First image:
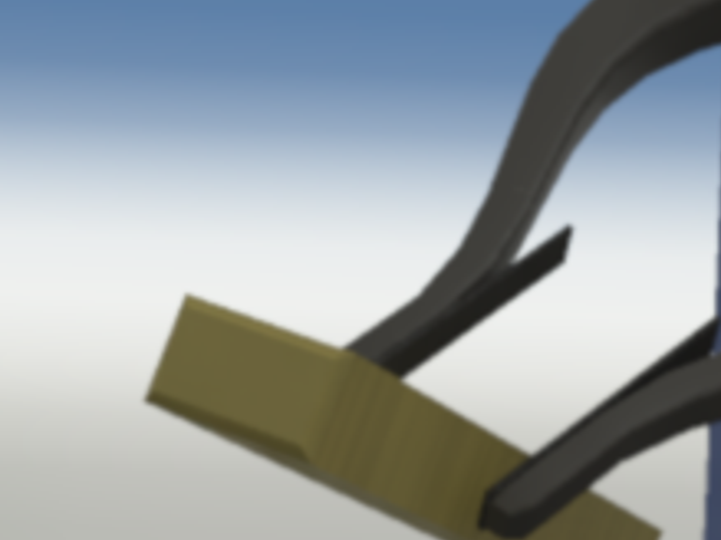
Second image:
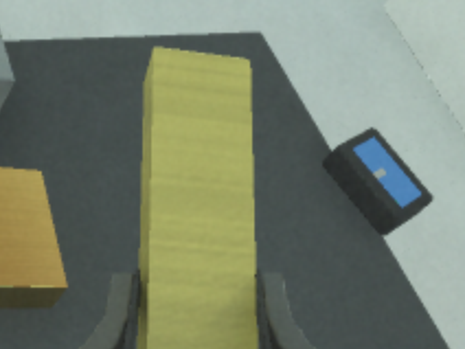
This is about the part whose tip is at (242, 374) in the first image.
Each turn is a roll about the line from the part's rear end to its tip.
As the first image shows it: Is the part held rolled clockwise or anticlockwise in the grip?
Anticlockwise
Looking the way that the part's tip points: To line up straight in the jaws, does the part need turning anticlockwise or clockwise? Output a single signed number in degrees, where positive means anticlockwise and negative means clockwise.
+12
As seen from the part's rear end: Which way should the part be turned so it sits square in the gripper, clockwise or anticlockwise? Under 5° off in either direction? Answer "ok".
Anticlockwise
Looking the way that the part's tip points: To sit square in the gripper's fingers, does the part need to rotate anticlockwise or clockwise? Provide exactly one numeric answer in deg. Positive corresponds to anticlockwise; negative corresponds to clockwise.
+12
